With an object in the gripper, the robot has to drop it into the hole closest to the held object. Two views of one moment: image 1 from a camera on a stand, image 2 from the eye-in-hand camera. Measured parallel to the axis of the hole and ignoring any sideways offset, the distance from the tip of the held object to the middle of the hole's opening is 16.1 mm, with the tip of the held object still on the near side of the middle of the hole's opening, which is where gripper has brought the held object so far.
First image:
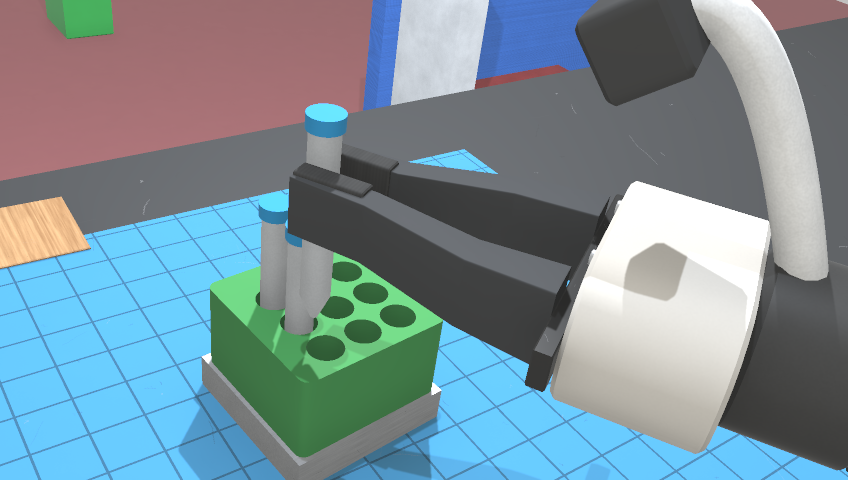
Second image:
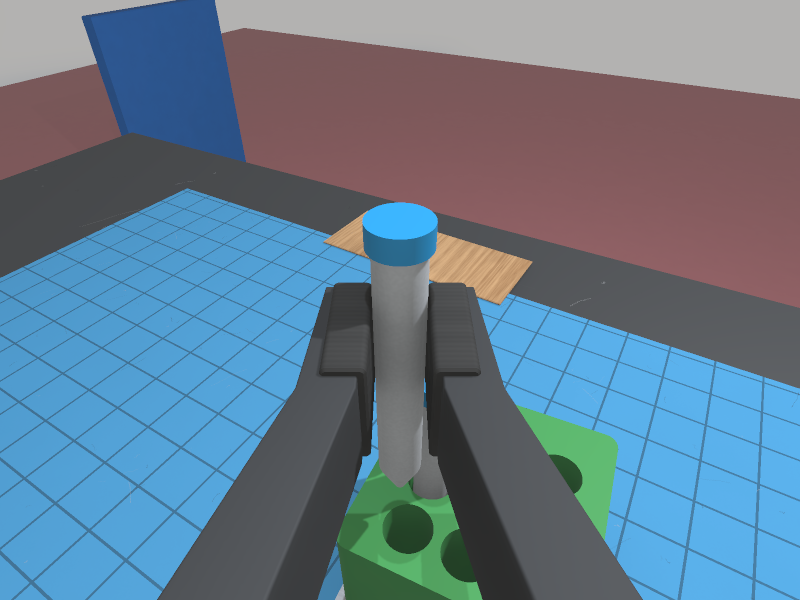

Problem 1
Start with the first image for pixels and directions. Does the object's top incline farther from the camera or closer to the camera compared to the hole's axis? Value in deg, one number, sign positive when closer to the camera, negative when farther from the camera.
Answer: 0

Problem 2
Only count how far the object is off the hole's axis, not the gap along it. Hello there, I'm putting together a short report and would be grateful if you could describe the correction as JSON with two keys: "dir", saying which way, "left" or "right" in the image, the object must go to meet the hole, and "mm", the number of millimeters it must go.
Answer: {"dir": "right", "mm": 6}

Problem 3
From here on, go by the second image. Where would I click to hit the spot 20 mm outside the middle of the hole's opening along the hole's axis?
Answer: (408, 491)

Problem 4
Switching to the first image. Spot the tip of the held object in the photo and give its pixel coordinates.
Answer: (313, 315)

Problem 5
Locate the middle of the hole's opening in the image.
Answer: (325, 347)

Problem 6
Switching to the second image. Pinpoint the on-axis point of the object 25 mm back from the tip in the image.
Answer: (400, 428)

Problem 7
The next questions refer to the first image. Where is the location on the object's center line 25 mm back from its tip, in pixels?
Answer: (317, 263)

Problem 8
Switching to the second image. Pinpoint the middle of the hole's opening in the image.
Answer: (407, 528)

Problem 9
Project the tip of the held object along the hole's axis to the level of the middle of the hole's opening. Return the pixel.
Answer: (400, 512)

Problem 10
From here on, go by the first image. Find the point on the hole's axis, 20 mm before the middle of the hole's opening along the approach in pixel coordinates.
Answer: (328, 308)

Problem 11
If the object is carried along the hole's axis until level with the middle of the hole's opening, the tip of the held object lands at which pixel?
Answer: (311, 346)

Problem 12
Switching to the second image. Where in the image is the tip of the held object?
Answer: (400, 482)

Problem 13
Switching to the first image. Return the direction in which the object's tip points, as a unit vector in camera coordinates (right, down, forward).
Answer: [-0.12, 0.83, 0.55]
